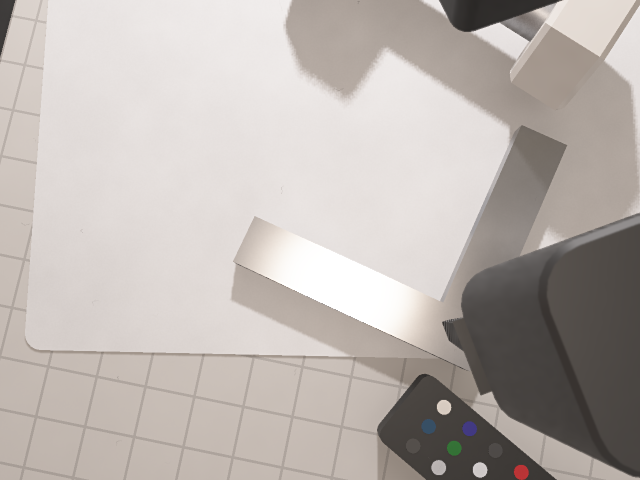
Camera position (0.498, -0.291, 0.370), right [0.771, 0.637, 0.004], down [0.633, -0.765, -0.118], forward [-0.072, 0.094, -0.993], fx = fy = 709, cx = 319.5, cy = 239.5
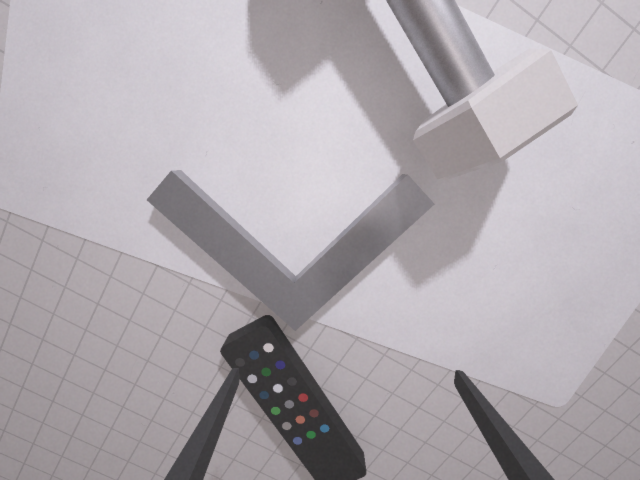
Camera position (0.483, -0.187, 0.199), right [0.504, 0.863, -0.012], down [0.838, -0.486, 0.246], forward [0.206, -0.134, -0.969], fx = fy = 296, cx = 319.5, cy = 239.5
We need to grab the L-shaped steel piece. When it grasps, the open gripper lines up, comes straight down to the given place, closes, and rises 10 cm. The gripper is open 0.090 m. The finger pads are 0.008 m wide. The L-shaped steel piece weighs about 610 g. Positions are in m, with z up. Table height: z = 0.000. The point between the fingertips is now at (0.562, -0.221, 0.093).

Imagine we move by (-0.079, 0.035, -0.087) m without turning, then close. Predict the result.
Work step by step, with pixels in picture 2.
Open fingertips: (252, 163) and (394, 164)
Their height above the table: 0.006 m
Way in: clear.
Between the pads: nothing. They close 0.009 m to the side of it.
Answer: The fingers miss it, and close on air.
